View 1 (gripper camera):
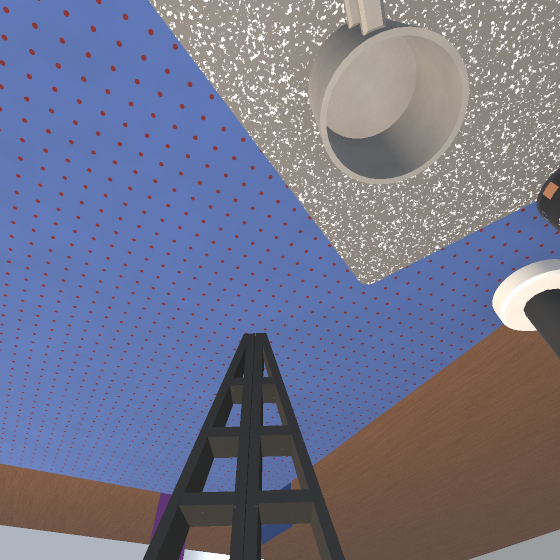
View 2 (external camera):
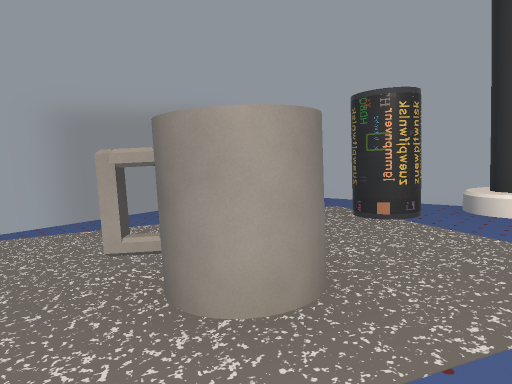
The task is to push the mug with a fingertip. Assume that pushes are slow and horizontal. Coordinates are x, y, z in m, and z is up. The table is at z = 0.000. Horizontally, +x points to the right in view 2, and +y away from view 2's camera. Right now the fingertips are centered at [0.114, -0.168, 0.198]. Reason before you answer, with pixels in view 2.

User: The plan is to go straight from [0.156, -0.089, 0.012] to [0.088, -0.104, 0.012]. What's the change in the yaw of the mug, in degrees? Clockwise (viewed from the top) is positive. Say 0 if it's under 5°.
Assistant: Center of mass: [231, 215]
Path: [394, 258] to [255, 275]
Looking along the push, its line passes 0.026 m left of the center of mass.
Pushing on the left turns it clockwise.
Answer: 19
